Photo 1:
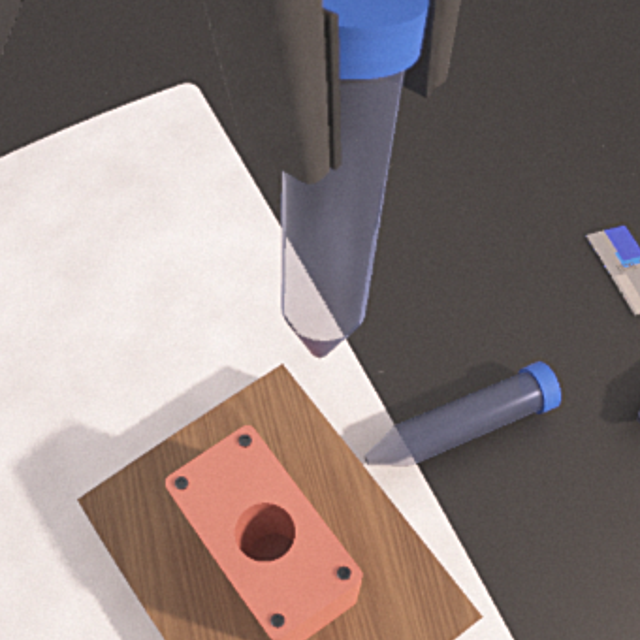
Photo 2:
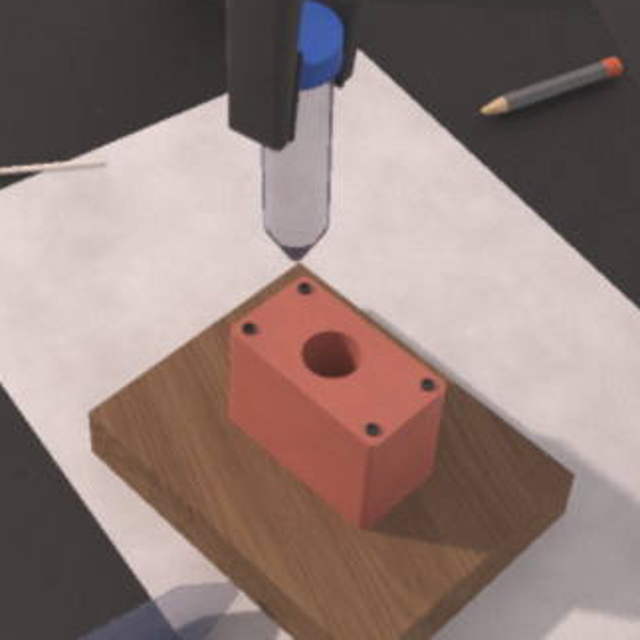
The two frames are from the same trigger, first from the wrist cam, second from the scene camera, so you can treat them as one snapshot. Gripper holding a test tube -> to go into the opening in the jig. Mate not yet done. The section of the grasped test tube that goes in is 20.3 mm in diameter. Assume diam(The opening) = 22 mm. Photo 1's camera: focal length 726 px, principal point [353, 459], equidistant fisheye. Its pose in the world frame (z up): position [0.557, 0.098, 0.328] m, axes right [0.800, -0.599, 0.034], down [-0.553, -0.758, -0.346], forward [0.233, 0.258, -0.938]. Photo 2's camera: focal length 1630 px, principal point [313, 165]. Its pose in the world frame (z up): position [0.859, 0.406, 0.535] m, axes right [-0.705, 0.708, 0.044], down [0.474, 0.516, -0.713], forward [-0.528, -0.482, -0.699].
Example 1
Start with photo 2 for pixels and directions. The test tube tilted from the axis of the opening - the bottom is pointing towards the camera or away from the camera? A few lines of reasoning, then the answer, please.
If it were straight, the test tube would be seen about 42° from end-on
It's seen about 36° from end-on
Its top leans 42 - 36 = 6° towards the camera, so its bottom points away from the camera
So: away

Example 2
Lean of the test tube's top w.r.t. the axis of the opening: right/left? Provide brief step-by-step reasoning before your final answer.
Bottom at [295, 255]
50 mm back along its center line: [296, 153]
If it were straight, that would be at [302, 138]
The difference has a component of 4.8 px left
At about 3.49 px/mm, that's 4.8 / 3.49 = 1.4 mm
Its top leans asin(1.4 / 50) = 2° that way, so its bottom points right
So: left

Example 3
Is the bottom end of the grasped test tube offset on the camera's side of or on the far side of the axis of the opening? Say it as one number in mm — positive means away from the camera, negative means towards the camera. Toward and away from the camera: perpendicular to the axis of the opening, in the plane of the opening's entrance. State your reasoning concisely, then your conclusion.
Photo 2: bottom at [295, 255], opening at [331, 354]
Photo 1: bottom at [319, 350], opening at [265, 532]
Let g be the gap along the axis, d the offset away from photo 2's camera, and s the offset to the right in photo 2
s ≈ -14.2 mm
In photo 2 it looks 29.6 mm out along the axis: 0.63 g + 0.78 d + 0.01 s = 29.6
In photo 1 it looks 40.2 mm out along the axis: 0.26 g - 0.83 d + 0.5 s = 40.2
Solving: g = 84.9 mm, d = -30.4 mm
So: -30.4

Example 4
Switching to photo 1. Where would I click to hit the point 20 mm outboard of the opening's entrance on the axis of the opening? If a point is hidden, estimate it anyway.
[260, 517]

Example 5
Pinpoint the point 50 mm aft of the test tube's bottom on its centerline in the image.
[331, 210]

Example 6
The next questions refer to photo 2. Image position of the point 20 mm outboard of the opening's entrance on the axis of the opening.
[334, 318]

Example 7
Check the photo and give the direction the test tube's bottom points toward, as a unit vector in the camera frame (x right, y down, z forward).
[-0.01, 0.63, 0.78]

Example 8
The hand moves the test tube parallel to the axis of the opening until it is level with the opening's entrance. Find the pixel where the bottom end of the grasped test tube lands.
[286, 419]

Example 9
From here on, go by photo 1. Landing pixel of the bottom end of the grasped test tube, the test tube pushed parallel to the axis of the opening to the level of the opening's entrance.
[321, 462]
